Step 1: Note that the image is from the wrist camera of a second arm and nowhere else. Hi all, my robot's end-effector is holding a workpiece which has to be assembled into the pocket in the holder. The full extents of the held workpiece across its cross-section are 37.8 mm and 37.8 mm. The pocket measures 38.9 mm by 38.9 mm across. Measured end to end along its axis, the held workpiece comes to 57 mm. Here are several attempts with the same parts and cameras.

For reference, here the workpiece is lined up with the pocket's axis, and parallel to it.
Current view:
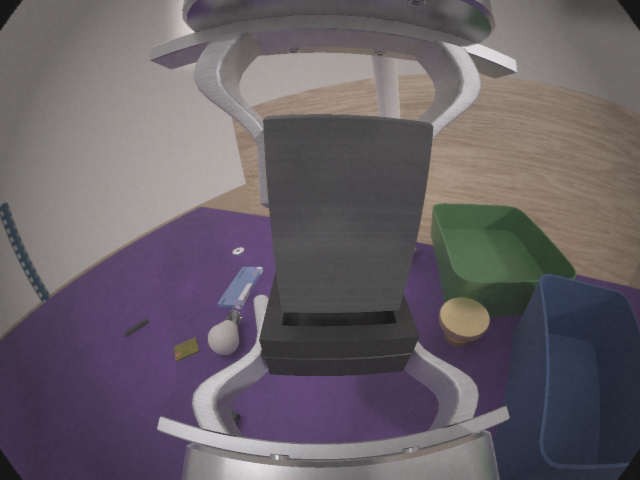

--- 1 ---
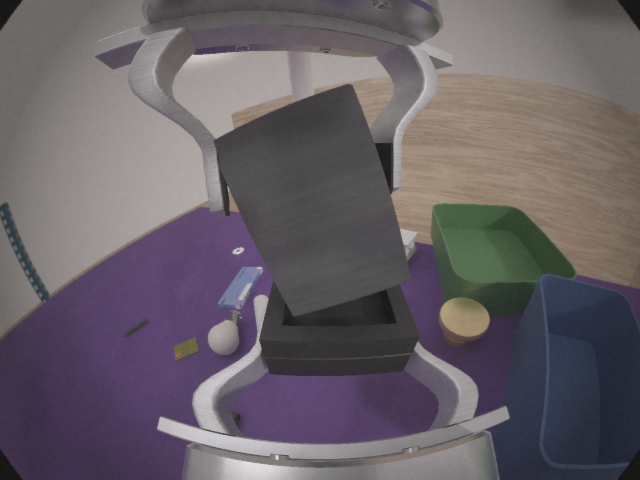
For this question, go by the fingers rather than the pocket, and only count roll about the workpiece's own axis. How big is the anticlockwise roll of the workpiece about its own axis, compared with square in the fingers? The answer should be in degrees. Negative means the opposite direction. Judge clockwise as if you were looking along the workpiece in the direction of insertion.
-23
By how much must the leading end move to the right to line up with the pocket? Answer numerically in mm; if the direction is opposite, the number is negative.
-3
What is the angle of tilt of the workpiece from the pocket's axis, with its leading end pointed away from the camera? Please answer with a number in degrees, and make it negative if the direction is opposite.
-5
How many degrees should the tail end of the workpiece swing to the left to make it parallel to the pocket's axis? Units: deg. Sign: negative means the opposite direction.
-21
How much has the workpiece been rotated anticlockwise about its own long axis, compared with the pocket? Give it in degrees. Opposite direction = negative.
1
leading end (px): (346, 271)
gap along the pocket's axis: 9 mm

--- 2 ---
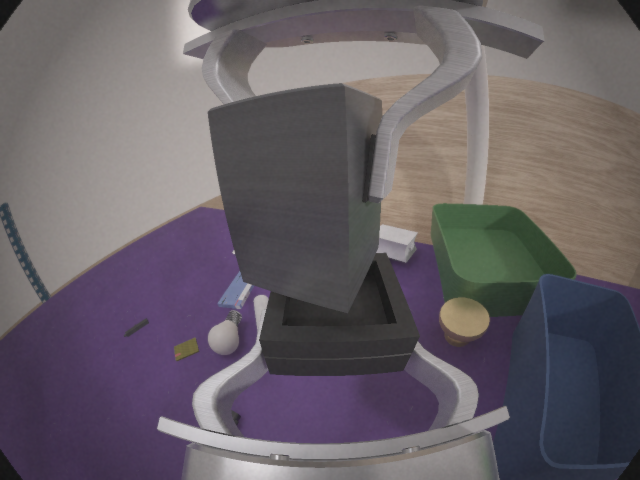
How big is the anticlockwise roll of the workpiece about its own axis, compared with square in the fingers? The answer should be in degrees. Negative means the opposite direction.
0
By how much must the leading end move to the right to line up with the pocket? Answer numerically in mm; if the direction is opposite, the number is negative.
8
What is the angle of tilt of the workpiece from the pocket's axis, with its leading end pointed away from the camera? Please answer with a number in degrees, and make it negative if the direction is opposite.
0
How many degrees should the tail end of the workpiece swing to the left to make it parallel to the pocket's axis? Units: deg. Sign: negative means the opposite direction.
-3
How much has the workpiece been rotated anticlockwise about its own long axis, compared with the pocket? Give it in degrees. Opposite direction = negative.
-25
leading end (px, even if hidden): (315, 265)
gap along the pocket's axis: 11 mm

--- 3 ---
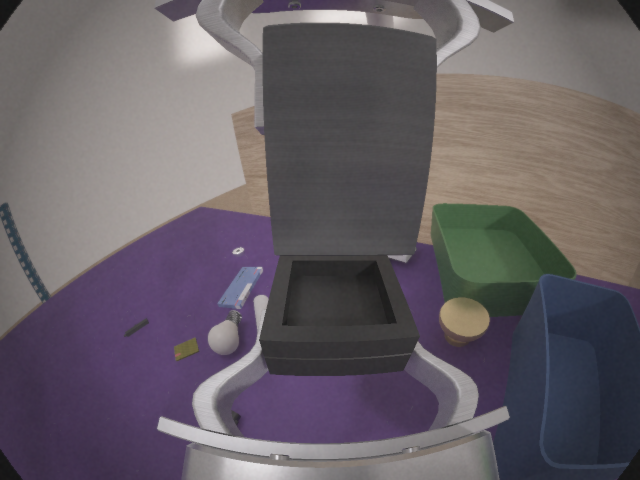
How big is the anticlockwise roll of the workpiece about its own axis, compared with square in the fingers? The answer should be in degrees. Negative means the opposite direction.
0
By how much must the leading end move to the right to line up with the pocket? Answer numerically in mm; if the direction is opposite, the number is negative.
0
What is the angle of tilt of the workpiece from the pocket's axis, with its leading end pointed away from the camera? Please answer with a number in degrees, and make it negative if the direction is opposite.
0
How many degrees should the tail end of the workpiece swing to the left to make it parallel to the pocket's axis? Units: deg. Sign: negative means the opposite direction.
0
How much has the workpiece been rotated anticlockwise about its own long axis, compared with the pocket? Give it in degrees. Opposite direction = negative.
0
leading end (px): (340, 226)
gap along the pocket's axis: 27 mm

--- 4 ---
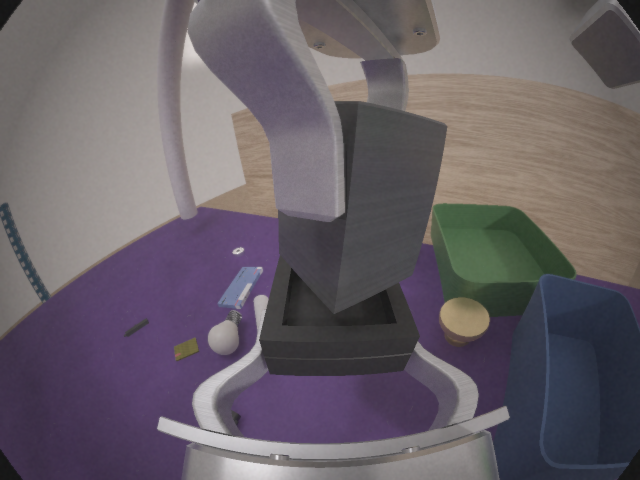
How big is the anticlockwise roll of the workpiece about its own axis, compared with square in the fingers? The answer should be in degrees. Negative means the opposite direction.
-26
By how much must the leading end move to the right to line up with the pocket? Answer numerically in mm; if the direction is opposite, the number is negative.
-2
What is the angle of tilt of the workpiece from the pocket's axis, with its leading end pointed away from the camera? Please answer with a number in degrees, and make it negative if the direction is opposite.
-1
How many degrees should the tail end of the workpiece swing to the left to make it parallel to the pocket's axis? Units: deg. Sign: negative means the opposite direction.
3
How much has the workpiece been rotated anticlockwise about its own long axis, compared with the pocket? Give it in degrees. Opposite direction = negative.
33
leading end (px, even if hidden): (344, 266)
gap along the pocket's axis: 8 mm

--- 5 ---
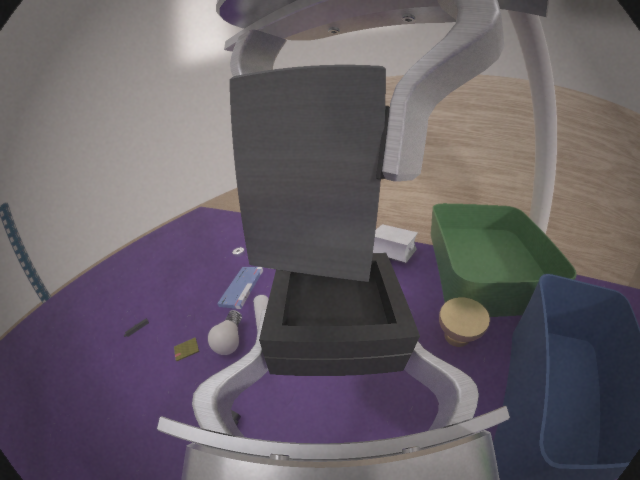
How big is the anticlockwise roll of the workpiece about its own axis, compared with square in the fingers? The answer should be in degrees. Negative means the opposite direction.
30
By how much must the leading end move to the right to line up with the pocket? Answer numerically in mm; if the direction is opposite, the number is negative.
7
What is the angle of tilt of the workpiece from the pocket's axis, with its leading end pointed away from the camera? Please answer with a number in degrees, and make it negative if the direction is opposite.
0
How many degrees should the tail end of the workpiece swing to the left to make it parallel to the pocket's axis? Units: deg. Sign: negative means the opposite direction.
0
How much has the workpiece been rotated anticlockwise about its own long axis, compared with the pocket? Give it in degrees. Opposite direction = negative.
-13
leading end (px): (319, 244)
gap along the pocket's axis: 17 mm
